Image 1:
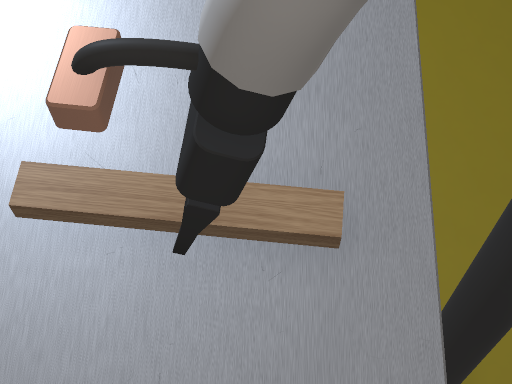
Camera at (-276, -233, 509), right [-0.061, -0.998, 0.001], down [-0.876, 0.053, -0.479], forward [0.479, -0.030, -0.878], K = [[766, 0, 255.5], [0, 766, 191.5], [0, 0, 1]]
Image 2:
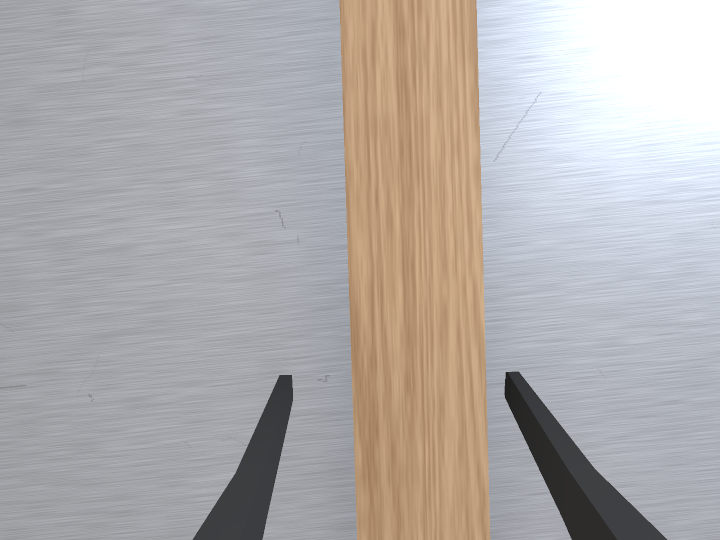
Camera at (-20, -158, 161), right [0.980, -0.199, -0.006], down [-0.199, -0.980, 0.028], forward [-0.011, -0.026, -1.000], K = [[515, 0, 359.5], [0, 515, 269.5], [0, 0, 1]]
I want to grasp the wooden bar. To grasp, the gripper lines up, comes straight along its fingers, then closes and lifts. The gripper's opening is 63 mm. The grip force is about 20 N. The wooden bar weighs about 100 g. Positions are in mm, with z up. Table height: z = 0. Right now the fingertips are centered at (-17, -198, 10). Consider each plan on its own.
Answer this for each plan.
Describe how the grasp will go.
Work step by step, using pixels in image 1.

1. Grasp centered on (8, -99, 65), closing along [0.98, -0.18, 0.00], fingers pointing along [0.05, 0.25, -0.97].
Open fingertips: (21, 190) and (44, 111)
Their height above the table: 65 mm
Way in: clear.
Between the pads: nothing. They close 46 mm short of it.
Answer: The fingers miss it, and close on air.

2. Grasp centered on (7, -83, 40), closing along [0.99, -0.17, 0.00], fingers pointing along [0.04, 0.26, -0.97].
Open fingertips: (8, 209) and (31, 132)
Their height above the table: 40 mm
Way in: clear.
Between the pads: nothing. They close 21 mm short of it.
Answer: The fingers miss it, and close on air.

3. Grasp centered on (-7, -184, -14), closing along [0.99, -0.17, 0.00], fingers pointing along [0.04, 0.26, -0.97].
Open fingertips: (163, 252) and (176, 179)
Their height above the table: -14 mm
Way in: a finger hits the table at (184, 171).
Answer: A finger hits the table on the way in.

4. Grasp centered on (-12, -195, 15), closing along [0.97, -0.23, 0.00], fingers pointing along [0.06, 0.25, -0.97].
Open fingertips: (171, 240) and (190, 165)
Their height above the table: 15 mm
Way in: clear.
The fingers overlap it by 6 mm from their tips.
Width at the pads: 37 mm
Once gripped, the pads press on it head-on.
Weight: about 100 g
Center of mass: (178, 204)
The pads can hold that.
Answer: It's held firmly, and lifts cleanly.

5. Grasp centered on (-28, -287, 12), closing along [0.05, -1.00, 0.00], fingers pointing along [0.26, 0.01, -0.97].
Open fingertips: (265, 221) and (351, 212)
Their height above the table: 12 mm
Way in: a finger hits the wooden bar at (266, 223).
Answer: A finger hits the wooden bar on the way in.

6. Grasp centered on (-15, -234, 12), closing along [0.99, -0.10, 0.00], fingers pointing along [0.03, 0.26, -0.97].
Open fingertips: (232, 243) and (237, 167)
Their height above the table: 12 mm
Way in: clear.
The fingers overlap it by 9 mm from their tips.
Width at the pads: 37 mm
Once gripped, the pads press on it head-on.
Weight: about 100 g
Center of mass: (178, 204)
The pads can hold that.
Answer: It's held firmly, and lifts cleanly.

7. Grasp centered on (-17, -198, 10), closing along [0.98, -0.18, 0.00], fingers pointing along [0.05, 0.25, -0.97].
Open fingertips: (178, 250) and (193, 174)
Their height above the table: 10 mm
Way in: clear.
The fingers overlap it by 11 mm from their tips.
Width at the pads: 37 mm
Once gripped, the pads press on it head-on.
Weight: about 100 g
Center of mass: (178, 204)
The pads can hold that.
Answer: It's held firmly, and lifts cleanly.

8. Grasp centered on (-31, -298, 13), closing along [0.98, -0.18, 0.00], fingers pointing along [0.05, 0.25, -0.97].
Open fingertips: (321, 258) and (328, 180)
Their height above the table: 13 mm
Way in: clear.
The fingers overlap it by 8 mm from their tips.
Width at the pads: 36 mm
Once gripped, the pads press on it head-on.
Weight: about 100 g
Center of mass: (178, 204)
The pads can hold that.
Answer: It's held firmly, and lifts cleanly.
